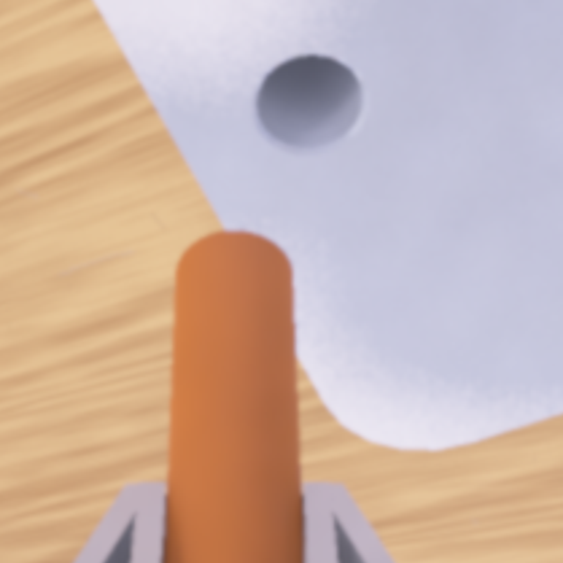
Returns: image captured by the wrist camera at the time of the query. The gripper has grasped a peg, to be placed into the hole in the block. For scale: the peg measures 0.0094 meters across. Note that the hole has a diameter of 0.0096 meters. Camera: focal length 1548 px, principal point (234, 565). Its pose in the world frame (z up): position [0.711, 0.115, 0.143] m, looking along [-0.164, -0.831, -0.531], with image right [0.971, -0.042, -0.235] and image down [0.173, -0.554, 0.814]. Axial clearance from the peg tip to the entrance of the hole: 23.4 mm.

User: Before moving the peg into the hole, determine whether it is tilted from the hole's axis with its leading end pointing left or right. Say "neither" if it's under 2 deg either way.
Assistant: neither

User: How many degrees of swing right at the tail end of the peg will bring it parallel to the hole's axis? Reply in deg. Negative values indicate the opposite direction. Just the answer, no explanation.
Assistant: 1
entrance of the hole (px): (310, 105)

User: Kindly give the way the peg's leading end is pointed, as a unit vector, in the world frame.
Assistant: [-0.24, -0.11, -0.97]

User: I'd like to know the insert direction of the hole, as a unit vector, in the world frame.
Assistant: [-0.26, -0.11, -0.96]

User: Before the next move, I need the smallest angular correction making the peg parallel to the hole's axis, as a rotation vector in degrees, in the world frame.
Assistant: [0, 1, 0]
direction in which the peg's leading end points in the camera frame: [0.00, -0.77, 0.64]
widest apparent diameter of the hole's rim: 108 px
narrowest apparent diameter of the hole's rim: 92 px

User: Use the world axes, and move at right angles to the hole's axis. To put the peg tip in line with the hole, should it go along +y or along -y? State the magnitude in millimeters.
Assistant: -y, 1.0 mm
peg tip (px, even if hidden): (234, 268)
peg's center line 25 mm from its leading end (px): (234, 502)
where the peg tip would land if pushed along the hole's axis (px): (227, 99)
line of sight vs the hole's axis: 34 deg

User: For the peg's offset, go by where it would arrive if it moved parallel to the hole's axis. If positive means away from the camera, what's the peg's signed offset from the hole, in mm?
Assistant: -1.3 mm

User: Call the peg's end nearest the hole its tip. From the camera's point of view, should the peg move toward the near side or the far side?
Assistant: Toward the far side.
